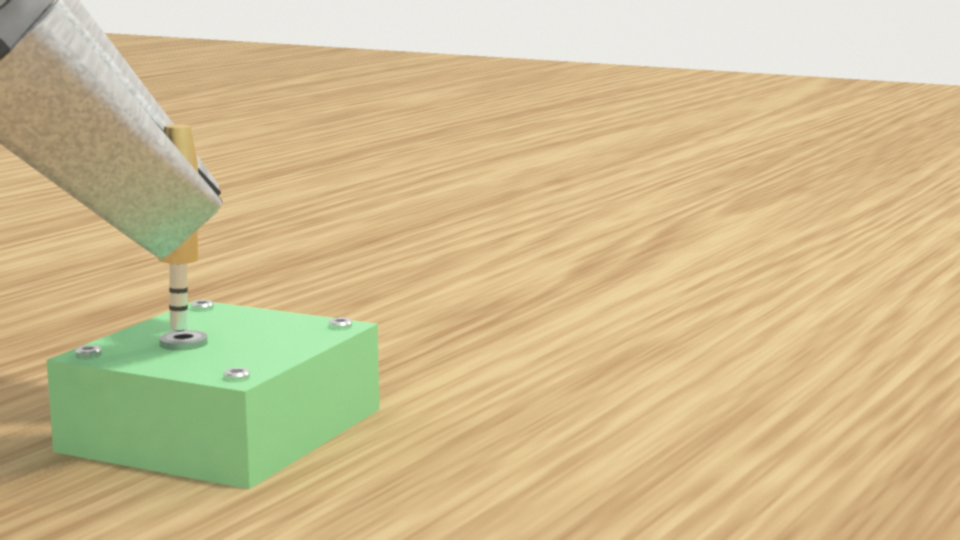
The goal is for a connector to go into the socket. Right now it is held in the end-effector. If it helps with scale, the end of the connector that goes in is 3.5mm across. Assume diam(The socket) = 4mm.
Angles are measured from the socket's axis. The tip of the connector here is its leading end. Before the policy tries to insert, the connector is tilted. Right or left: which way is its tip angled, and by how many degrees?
Left, 3 degrees
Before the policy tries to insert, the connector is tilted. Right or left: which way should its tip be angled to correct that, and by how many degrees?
Right, 3 degrees
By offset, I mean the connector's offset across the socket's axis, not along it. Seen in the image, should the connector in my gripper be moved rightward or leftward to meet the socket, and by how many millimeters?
Rightward, 0.9 mm
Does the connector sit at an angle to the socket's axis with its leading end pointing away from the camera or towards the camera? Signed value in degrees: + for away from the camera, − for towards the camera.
-1
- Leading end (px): [178, 330]
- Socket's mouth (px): [183, 336]
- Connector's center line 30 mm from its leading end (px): [177, 177]
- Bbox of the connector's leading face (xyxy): [172, 328, 185, 331]
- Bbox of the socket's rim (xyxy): [173, 333, 193, 339]
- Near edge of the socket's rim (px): [183, 339]
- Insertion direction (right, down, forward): [0.00, 0.97, 0.24]
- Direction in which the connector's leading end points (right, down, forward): [-0.04, 0.98, 0.22]
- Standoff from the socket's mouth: 1.3 mm
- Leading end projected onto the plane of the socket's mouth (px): [179, 336]
